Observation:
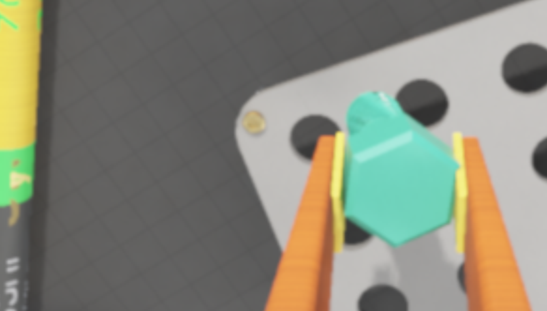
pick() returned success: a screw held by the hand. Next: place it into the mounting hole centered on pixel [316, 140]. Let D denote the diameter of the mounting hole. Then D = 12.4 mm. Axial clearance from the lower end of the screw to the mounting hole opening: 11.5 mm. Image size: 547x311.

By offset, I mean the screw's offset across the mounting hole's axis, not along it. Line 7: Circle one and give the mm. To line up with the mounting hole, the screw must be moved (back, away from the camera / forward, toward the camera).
Back, away from the camera, 12.1 mm
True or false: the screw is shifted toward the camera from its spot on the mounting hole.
True
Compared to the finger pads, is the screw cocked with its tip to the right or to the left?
Left
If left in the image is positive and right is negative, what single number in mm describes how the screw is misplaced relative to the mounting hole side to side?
-10.7 mm
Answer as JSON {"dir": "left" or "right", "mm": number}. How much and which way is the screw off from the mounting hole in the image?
{"dir": "right", "mm": 10.7}
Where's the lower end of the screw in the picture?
[372, 117]
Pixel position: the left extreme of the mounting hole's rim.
[289, 133]
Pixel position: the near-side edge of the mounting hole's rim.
[322, 114]
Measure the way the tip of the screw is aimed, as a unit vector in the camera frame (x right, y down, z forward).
[-0.15, -0.26, 0.95]
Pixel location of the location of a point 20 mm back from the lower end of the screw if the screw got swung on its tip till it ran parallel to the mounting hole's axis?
[367, 149]
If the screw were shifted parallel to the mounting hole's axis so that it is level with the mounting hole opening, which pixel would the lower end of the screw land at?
[375, 101]
